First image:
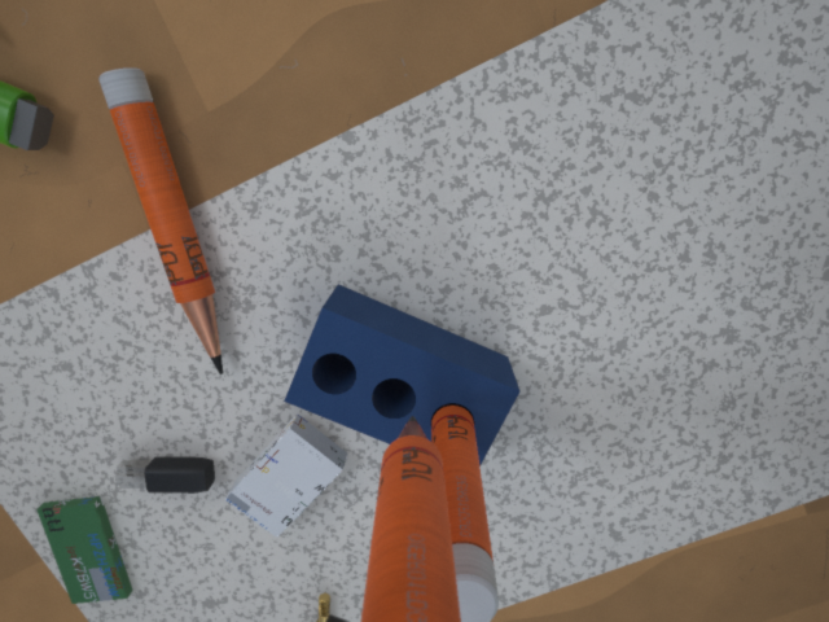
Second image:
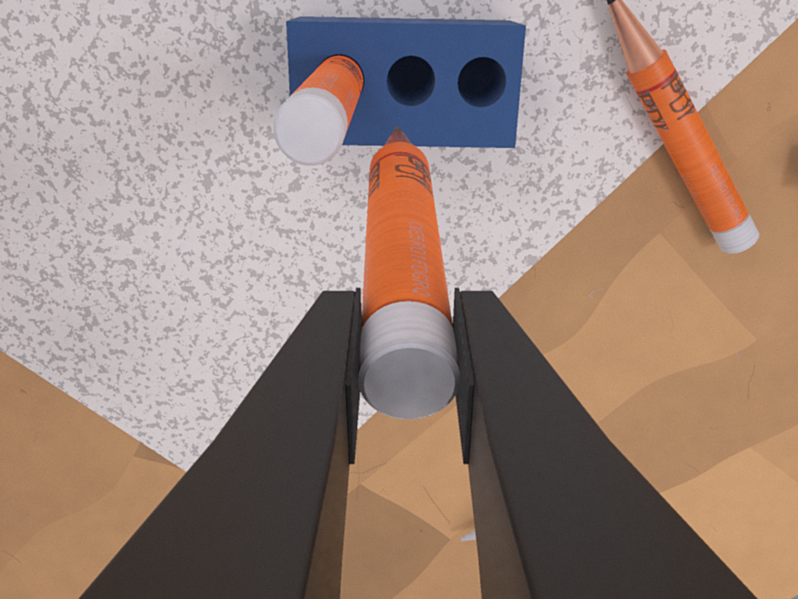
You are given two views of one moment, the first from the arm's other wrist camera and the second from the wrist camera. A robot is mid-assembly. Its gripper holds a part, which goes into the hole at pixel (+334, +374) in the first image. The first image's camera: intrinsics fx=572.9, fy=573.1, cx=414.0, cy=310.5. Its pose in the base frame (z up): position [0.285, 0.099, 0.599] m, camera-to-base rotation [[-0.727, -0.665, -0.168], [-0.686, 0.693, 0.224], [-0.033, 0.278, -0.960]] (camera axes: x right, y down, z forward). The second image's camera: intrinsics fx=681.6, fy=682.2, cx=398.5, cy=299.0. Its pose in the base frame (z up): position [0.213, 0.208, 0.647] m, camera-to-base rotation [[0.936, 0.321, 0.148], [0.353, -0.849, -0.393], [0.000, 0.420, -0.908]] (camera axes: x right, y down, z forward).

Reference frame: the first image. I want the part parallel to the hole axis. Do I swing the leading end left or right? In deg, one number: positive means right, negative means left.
0
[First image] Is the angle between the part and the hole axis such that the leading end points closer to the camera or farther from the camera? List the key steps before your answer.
Leading end at (412, 418)
50 mm back along its center line: (412, 486)
If it were straight, that would be at (405, 508)
The difference has a component of 21.8 px closer to the camera
At about 3.43 px/mm, that's 21.8 / 3.43 = 6.4 mm
Its rear end leans asin(6.4 / 50) = 7° that way, so its leading end points farther from the camera
Answer: farther
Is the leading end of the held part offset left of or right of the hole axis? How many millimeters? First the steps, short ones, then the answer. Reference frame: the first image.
Leading end at (412, 418), hole at (334, 374)
Gap along the axis ≈ 33.0 mm
Pushed straight in, it lands at (415, 380)
Its miss has a component of 80.4 px right
Scale that way ≈ 2.53 px/mm
Offset = 80.4 / 2.53 = 31.8 mm
Answer: right, 31.8 mm
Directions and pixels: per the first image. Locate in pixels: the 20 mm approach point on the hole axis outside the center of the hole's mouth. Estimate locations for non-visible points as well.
(324, 395)
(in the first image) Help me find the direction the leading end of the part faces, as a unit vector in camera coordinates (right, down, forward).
[0.00, -0.16, 0.99]
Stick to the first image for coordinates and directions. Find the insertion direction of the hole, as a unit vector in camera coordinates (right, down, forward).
[0.03, -0.28, 0.96]
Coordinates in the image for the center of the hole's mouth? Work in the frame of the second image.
(481, 82)
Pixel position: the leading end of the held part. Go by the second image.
(397, 129)
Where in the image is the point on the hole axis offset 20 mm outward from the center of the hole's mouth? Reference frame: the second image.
(488, 90)
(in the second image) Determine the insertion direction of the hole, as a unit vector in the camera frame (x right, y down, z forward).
[0.00, -0.42, 0.91]
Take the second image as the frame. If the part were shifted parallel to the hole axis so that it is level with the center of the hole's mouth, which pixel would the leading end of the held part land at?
(397, 111)
